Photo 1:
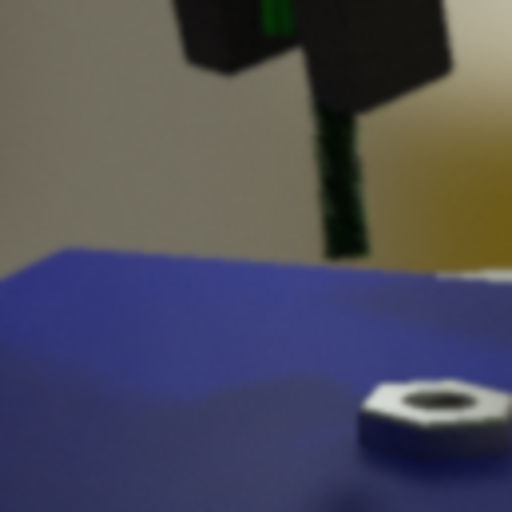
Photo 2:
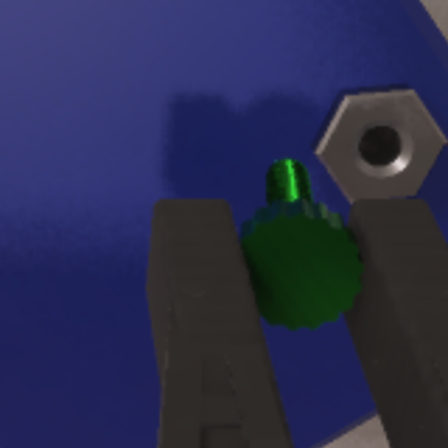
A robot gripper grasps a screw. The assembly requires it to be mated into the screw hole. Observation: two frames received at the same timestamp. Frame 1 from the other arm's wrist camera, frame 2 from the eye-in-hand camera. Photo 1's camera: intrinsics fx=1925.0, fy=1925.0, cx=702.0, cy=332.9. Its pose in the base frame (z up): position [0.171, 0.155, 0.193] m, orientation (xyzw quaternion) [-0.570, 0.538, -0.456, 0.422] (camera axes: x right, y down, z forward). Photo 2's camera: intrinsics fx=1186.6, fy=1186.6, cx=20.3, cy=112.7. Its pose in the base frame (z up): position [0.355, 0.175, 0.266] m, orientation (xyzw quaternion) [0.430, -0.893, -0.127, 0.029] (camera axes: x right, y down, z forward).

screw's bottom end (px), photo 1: (347, 257)
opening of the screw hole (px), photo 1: (439, 400)
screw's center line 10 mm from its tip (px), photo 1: (335, 128)
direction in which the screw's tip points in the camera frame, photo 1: [0.06, 0.98, 0.19]
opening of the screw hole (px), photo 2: (382, 148)
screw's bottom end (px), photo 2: (287, 178)
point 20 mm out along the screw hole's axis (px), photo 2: (440, 217)
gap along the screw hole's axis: 9 mm
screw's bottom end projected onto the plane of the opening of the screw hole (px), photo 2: (272, 149)
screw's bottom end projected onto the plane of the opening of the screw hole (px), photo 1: (344, 372)
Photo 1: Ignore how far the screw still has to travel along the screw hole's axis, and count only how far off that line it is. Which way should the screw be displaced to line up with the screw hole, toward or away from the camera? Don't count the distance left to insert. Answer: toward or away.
toward
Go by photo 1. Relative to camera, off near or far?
Far
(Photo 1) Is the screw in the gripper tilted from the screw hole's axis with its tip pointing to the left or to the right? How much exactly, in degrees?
7° right
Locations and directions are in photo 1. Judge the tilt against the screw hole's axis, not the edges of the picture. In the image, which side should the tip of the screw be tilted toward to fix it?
Left
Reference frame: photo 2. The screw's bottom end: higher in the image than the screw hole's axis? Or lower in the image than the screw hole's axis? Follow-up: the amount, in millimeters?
0 mm
